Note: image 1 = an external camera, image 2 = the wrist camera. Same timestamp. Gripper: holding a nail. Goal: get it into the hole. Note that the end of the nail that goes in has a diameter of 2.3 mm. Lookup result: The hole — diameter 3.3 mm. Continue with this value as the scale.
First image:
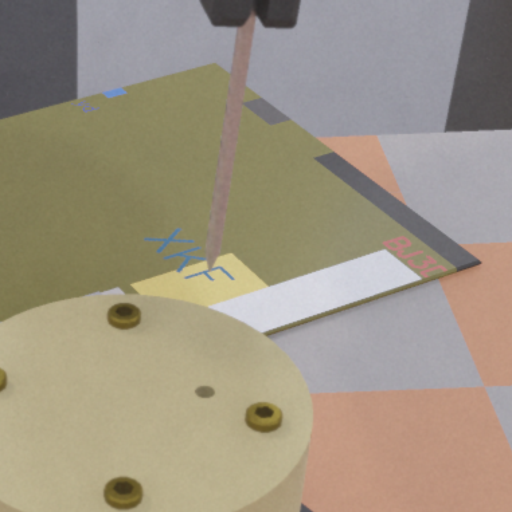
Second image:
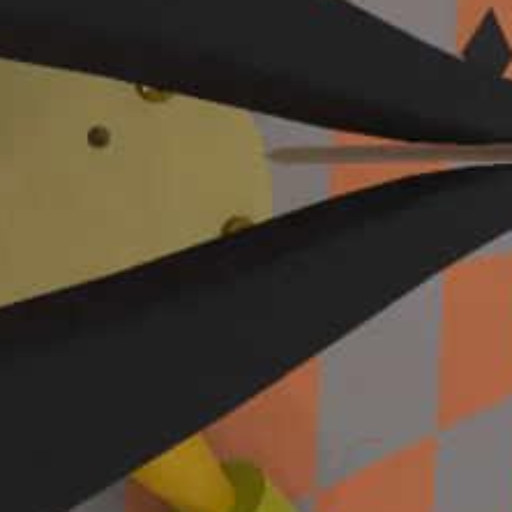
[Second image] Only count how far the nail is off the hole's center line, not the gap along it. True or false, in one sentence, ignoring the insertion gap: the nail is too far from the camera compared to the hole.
True, it is too far from the camera.

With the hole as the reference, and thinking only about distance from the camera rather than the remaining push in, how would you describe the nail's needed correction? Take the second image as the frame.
Closer to the camera

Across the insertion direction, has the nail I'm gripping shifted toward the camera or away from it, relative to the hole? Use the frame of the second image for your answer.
It has shifted away from the camera.

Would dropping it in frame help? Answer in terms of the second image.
No

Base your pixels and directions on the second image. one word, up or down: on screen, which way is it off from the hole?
down

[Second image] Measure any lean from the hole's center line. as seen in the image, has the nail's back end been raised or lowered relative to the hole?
it's been raised.

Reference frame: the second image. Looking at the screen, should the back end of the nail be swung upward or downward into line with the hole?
downward
